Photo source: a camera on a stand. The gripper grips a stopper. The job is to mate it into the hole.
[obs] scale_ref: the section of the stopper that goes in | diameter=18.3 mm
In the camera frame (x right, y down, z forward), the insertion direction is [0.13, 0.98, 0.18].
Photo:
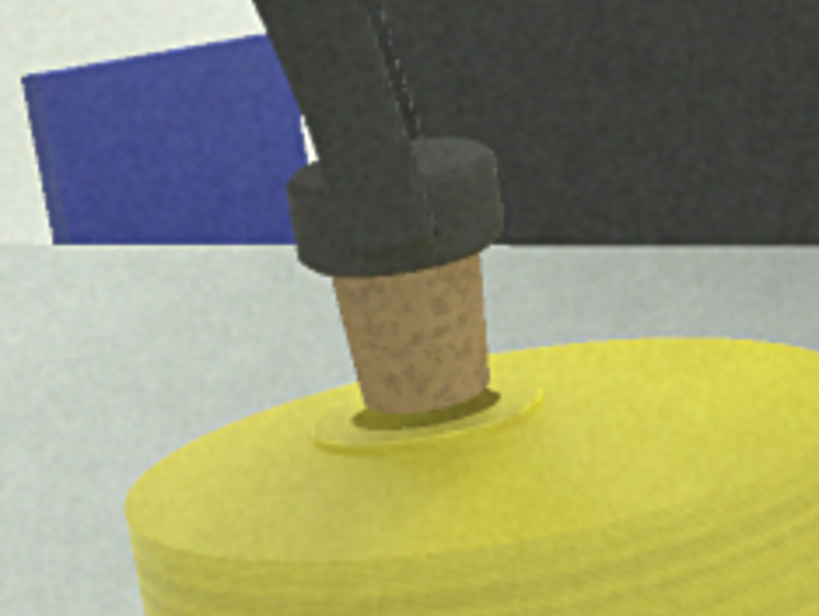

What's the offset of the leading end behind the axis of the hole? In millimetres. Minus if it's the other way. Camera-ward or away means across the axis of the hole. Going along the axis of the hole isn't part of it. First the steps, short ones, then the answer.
Leading end at (426, 389), hole at (426, 408)
Gap along the axis ≈ 3.0 mm
Pushed straight in, it lands at (430, 411)
Its miss has a component of 4.2 px toward the viewer
Scale that way ≈ 1.84 px/mm
Offset = 4.2 / 1.84 = 2.3 mm
Answer: -2.3

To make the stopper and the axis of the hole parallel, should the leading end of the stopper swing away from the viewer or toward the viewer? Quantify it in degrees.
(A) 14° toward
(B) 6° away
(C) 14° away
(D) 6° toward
D

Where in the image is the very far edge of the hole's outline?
(423, 391)

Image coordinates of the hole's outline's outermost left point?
(350, 421)

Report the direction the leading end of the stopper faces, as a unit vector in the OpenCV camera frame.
[0.12, 0.95, 0.28]

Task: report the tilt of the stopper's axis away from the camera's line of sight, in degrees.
71°

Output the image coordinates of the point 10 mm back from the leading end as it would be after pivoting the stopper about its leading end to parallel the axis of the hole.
(414, 312)

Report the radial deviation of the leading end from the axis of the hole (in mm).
2.3 mm
